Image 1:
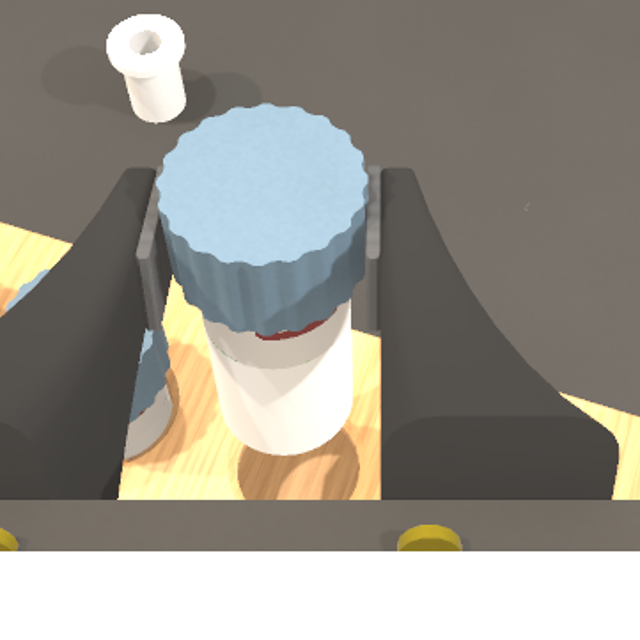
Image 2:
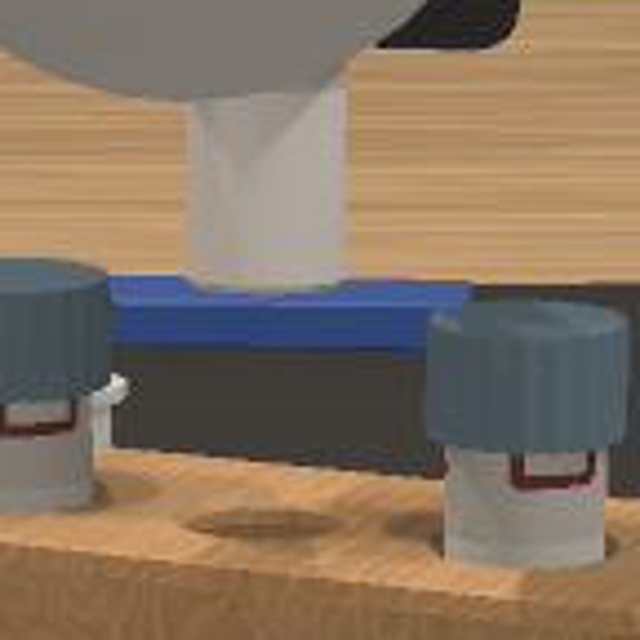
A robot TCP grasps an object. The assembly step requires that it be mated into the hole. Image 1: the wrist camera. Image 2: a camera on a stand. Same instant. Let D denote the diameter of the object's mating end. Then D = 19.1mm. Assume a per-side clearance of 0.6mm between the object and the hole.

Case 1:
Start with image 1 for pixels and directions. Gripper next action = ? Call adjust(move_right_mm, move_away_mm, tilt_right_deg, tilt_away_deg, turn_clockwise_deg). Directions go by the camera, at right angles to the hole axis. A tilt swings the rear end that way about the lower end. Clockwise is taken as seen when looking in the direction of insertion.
adjust(0.2, 2.0, -1, -4, 0)
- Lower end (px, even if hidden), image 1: (287, 398)
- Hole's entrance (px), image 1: (298, 464)
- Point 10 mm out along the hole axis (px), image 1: (294, 439)
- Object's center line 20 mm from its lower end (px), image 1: (278, 321)
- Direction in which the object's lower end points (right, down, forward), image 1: [0.00, 0.62, 0.78]
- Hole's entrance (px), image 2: (264, 516)
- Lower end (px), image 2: (264, 285)
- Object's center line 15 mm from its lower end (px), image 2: (265, 160)
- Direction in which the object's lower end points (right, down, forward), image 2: [0.00, 0.98, 0.21]
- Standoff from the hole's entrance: 29.0 mm
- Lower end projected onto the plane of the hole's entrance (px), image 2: (263, 520)
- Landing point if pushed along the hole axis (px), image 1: (298, 475)
